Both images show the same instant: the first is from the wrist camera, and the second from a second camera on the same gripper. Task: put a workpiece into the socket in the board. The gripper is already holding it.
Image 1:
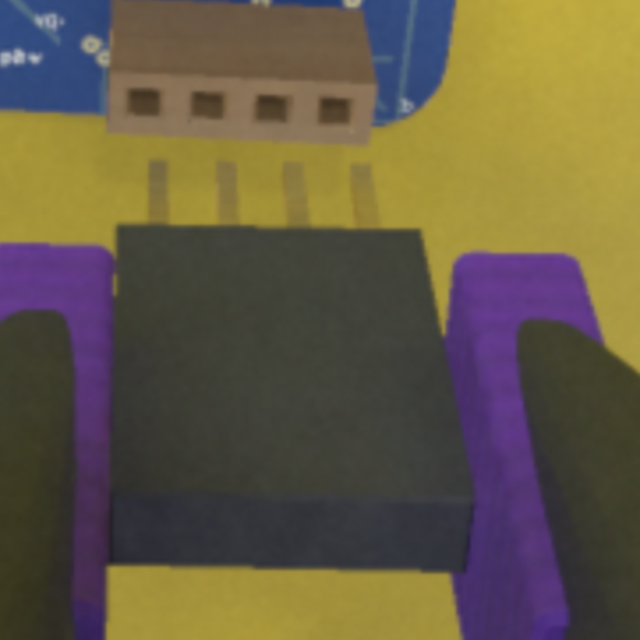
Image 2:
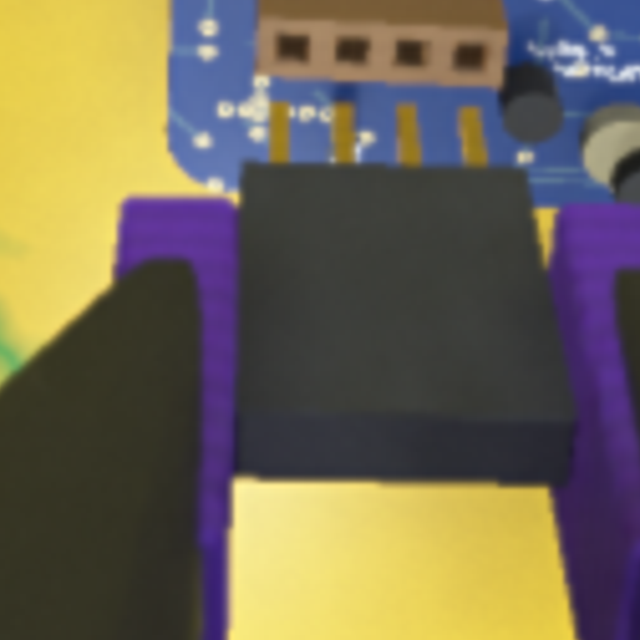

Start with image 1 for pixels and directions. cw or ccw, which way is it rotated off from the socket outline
ccw
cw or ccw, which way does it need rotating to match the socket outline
cw
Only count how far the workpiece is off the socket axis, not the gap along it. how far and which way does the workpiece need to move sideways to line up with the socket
1.0 mm left
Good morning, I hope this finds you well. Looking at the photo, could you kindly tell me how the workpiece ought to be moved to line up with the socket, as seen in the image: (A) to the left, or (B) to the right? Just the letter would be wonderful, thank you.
A
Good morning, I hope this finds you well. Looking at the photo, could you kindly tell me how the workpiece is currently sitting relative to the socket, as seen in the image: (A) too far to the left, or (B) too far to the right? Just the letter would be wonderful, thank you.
B
